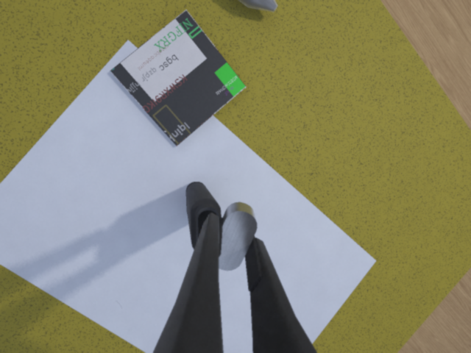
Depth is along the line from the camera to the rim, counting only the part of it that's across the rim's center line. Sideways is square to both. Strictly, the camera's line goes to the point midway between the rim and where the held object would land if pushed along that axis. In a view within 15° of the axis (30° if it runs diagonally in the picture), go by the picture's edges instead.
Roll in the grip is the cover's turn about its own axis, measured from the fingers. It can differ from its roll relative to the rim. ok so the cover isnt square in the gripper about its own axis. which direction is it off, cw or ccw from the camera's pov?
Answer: ccw
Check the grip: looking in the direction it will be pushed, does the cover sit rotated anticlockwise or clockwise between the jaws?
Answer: It sits rotated anticlockwise between the jaws.
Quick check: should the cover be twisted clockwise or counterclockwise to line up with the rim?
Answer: counterclockwise
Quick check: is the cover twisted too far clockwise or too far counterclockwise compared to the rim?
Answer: clockwise
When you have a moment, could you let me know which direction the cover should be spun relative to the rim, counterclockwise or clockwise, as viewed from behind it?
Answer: Counterclockwise
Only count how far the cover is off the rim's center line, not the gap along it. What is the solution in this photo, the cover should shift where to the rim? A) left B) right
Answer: A
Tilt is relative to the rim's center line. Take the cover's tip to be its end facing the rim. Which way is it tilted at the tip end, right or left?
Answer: right
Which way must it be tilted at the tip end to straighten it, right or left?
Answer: left
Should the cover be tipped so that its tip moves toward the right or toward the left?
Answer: Its tip should move toward the left.
